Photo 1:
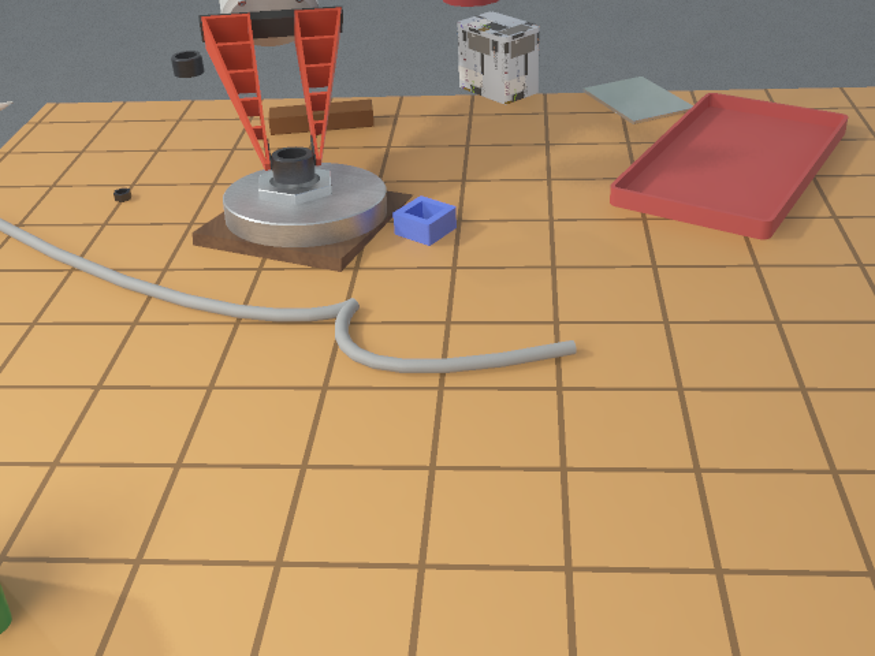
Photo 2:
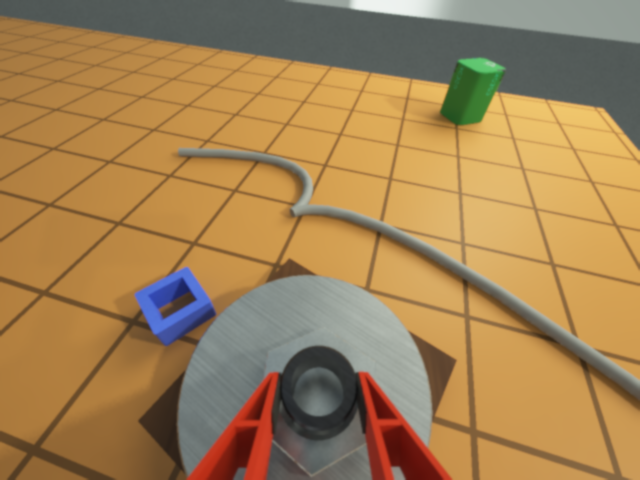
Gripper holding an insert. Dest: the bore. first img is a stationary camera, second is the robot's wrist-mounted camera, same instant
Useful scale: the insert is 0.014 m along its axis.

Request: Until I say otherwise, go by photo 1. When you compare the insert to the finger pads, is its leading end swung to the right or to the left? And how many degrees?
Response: 0 deg
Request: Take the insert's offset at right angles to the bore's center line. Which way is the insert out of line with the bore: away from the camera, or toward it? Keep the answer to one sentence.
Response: It is out of line away from the camera.
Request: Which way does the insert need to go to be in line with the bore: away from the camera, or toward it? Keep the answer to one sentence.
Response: It needs to go toward the camera.
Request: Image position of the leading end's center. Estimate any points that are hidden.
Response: (294, 176)
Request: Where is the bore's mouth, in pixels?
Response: (294, 179)
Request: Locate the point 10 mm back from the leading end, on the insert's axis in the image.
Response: (292, 160)
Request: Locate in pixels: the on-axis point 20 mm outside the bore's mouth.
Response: (291, 146)
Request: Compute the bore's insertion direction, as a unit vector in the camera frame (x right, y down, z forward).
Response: [0.02, 0.86, 0.50]
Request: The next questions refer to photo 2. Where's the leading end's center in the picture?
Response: (318, 393)
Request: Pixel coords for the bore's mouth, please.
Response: (318, 391)
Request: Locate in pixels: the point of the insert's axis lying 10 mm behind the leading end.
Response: (318, 387)
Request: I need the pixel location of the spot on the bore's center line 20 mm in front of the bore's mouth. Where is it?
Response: (318, 377)
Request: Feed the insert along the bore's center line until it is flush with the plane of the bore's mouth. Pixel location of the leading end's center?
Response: (318, 394)
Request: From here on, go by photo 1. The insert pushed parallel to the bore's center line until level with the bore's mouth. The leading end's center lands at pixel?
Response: (294, 179)
